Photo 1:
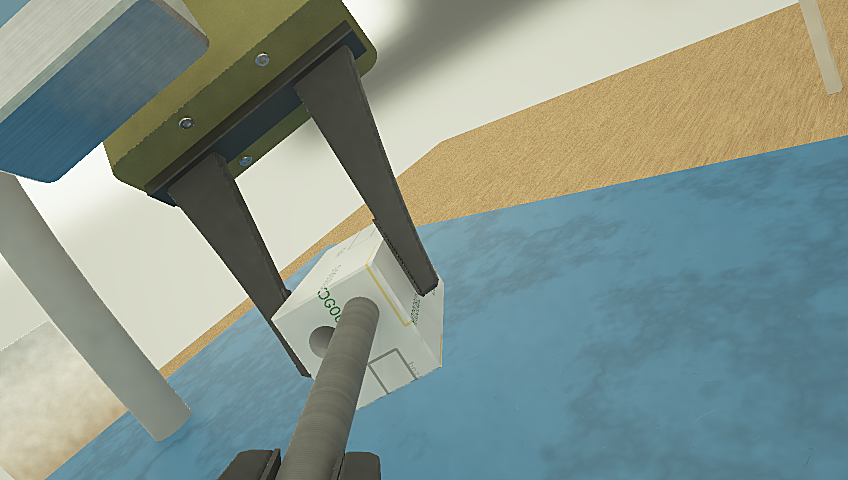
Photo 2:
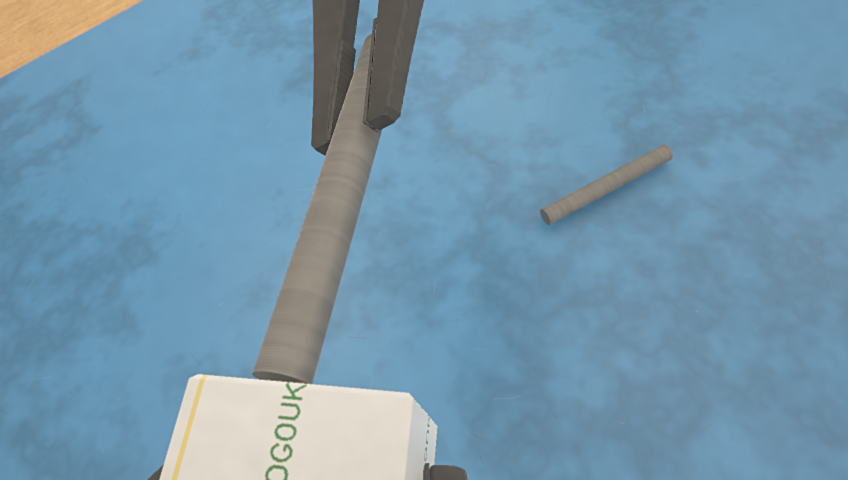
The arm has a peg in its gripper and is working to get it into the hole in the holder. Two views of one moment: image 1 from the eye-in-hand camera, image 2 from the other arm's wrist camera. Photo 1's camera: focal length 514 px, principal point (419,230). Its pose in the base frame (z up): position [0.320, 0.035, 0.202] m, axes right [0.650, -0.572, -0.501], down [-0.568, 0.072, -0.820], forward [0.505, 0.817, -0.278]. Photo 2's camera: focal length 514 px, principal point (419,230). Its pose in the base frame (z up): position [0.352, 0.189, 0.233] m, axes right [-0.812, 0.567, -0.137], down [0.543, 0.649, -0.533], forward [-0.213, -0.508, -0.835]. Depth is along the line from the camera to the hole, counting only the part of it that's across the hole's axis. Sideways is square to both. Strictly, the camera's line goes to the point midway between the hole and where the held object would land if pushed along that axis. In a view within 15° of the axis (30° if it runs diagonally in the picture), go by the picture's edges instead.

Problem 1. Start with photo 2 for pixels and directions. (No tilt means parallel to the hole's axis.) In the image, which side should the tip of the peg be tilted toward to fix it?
Right
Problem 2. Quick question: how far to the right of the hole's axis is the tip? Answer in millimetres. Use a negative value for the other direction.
-13.1
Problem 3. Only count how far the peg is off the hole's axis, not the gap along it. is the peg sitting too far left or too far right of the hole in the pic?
too far left
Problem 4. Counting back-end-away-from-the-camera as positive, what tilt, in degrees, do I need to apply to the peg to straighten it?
-4.0 degrees
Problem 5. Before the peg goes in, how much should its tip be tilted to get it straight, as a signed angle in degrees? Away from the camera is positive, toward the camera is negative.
+4.0°
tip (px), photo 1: (361,313)
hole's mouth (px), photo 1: (326,342)
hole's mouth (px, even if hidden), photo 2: (364,400)
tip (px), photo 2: (281,380)
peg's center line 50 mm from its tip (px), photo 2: (355,139)
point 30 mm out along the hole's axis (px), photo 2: (389,229)
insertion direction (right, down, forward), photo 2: [-0.10, 0.89, -0.43]
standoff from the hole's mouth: 1.5 mm
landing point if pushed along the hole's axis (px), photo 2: (279,390)
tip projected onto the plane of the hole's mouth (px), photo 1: (362,310)
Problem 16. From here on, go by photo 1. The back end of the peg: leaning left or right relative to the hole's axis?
right
